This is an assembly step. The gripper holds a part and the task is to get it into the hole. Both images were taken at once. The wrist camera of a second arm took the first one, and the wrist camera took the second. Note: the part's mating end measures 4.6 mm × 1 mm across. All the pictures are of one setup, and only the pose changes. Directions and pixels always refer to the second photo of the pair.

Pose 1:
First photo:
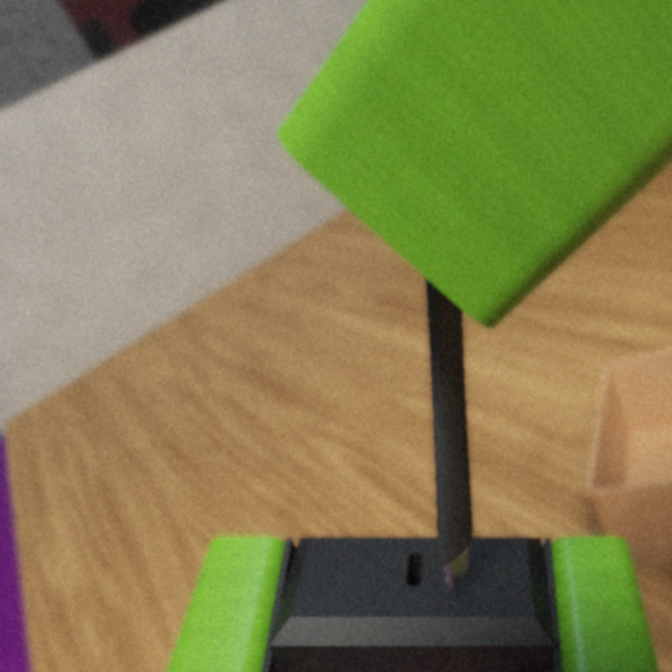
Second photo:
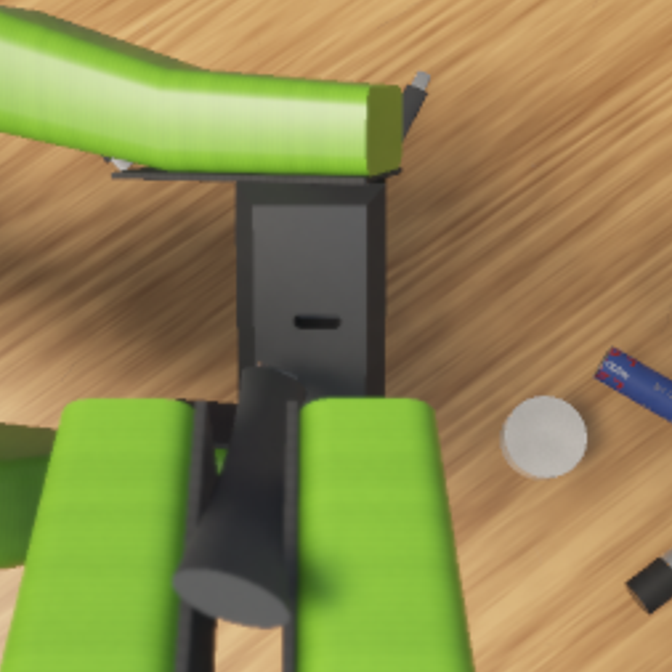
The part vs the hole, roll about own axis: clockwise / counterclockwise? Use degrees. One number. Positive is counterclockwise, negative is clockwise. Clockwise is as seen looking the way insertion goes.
-21
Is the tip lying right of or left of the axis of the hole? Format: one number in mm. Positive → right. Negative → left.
-4.3
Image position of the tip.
(276, 371)

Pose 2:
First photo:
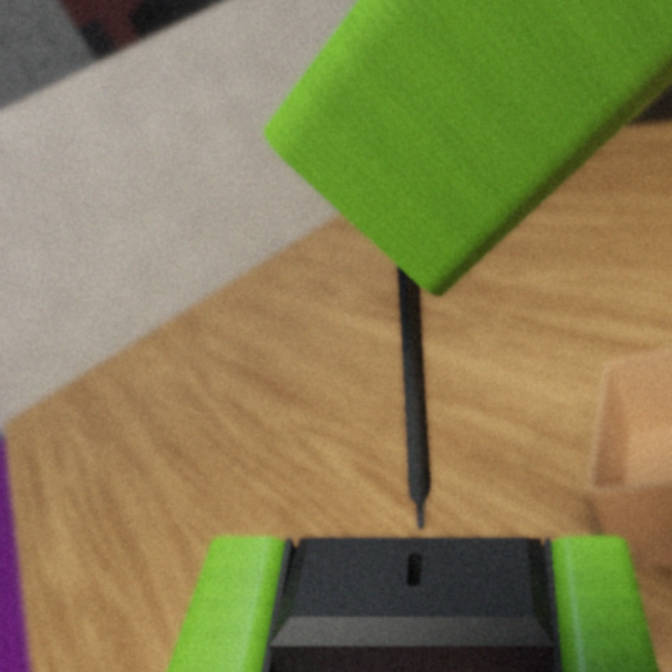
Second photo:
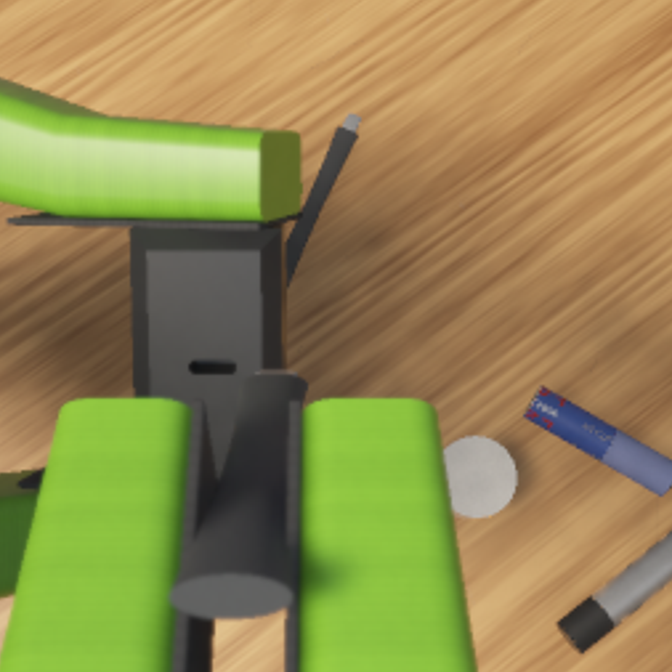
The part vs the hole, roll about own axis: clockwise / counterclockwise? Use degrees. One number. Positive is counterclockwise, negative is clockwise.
0
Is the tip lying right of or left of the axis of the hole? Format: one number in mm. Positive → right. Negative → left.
+7.1
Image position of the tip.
(276, 374)

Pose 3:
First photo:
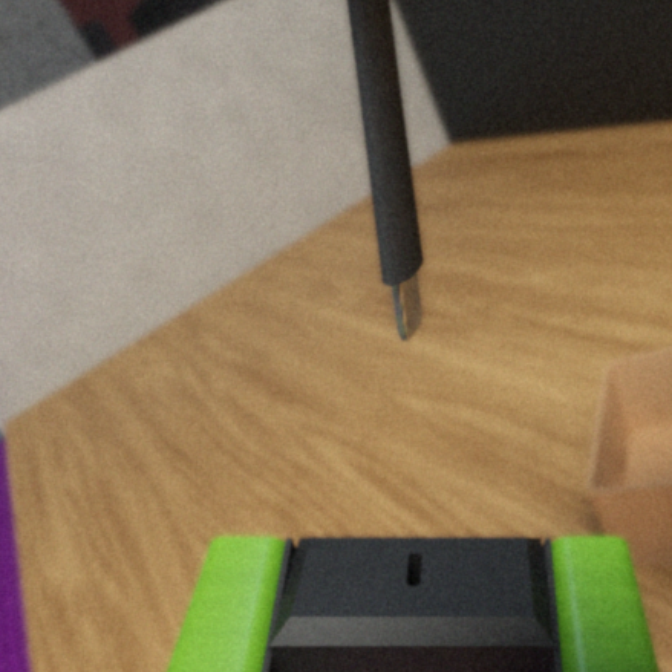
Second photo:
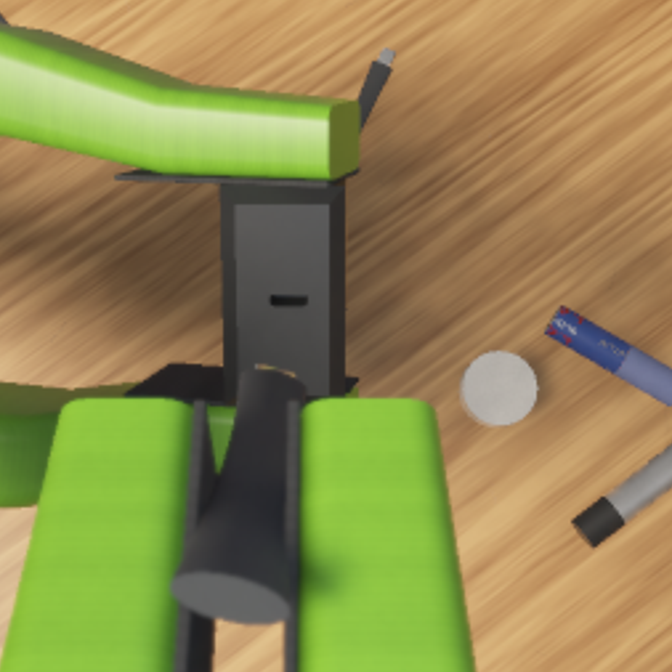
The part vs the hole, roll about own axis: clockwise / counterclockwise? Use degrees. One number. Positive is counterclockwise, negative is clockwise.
-15
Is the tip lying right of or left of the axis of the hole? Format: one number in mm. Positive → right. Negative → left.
+0.1
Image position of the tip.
(276, 371)

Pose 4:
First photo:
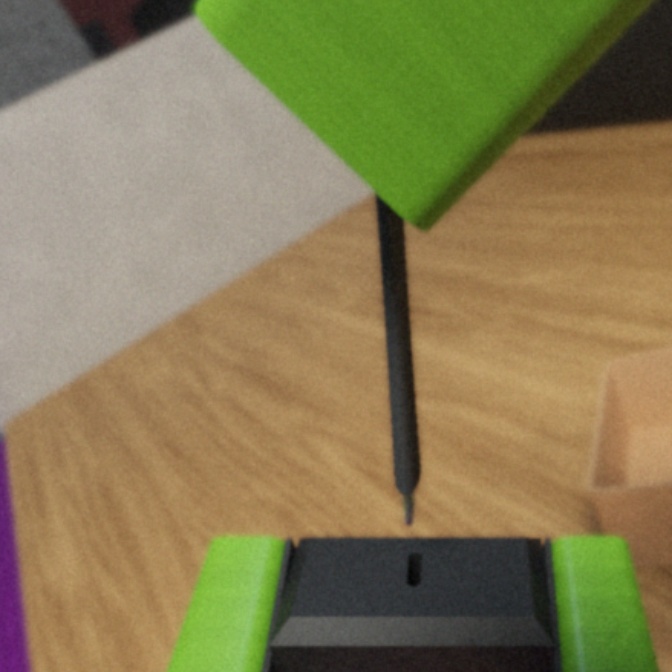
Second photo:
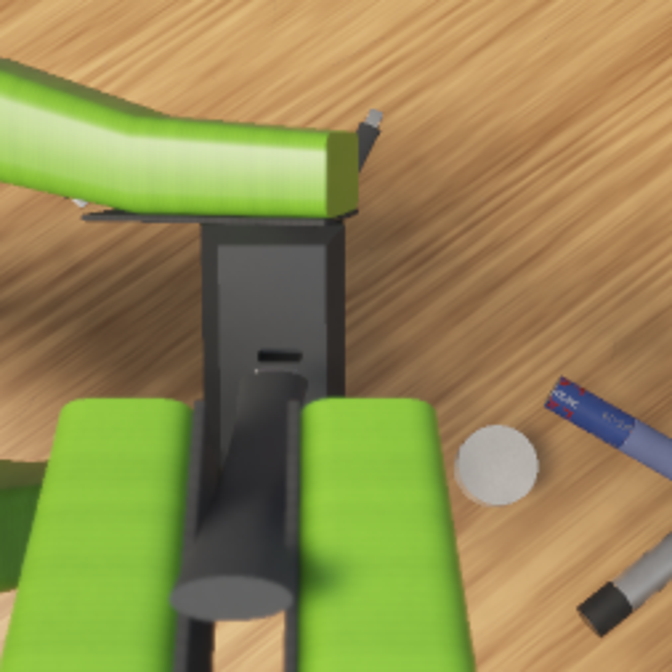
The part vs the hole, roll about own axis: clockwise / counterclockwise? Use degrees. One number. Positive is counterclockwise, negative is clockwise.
0
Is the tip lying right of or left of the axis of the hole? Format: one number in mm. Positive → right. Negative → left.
0.0
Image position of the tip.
(276, 371)

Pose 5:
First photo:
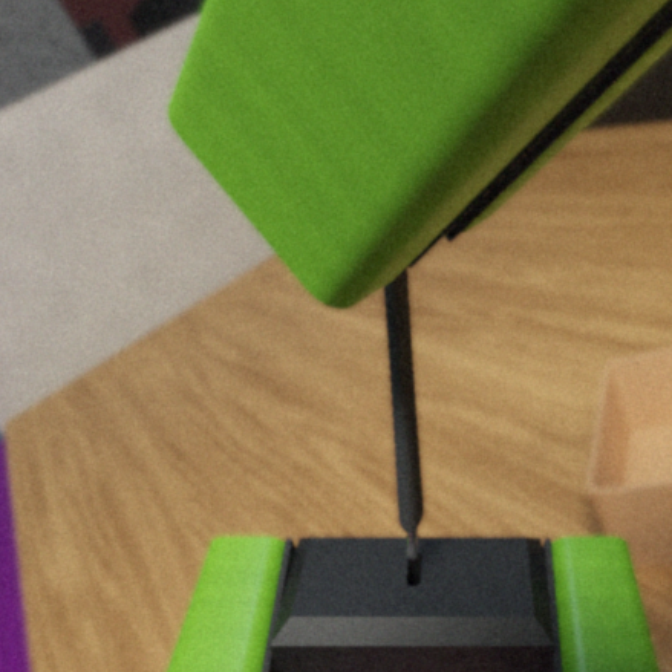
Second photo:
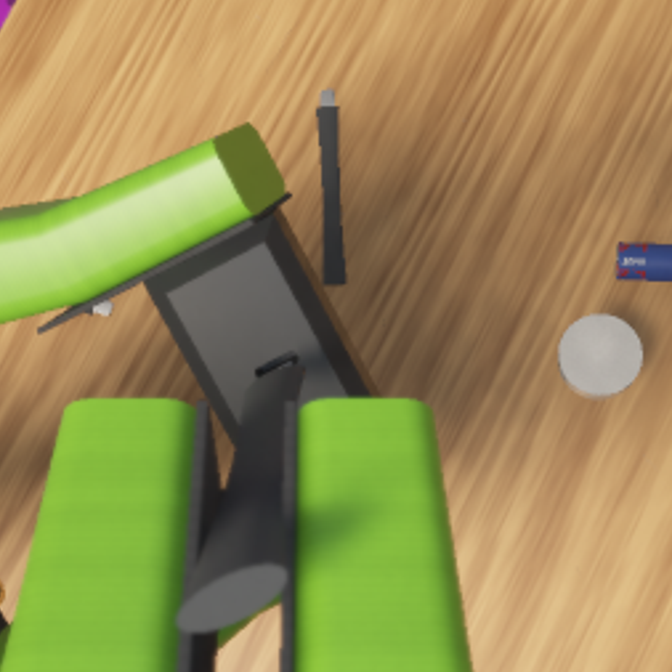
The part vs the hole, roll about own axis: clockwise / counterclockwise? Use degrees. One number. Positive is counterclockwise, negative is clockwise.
0
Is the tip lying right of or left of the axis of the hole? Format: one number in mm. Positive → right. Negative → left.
+0.1
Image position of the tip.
(276, 372)

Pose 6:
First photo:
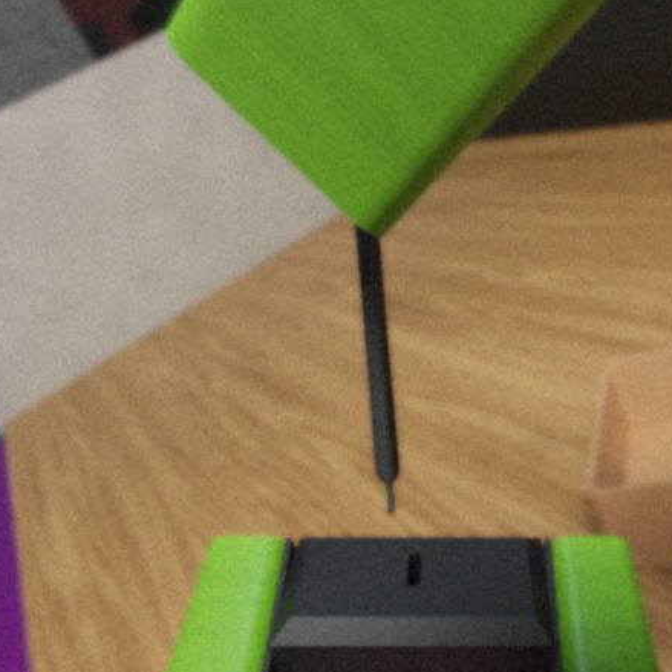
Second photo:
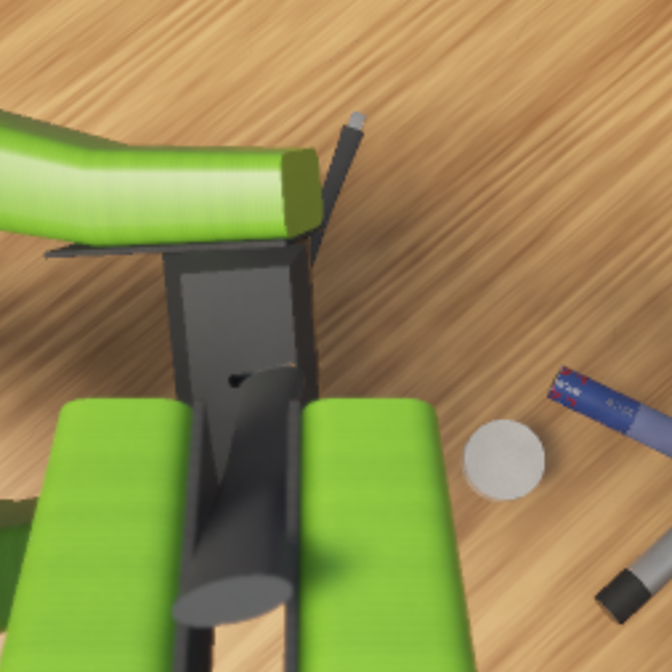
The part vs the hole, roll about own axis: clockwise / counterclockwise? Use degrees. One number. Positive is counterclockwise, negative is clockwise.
+9
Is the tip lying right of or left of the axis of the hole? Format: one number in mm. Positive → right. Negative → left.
+3.1
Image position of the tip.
(275, 369)
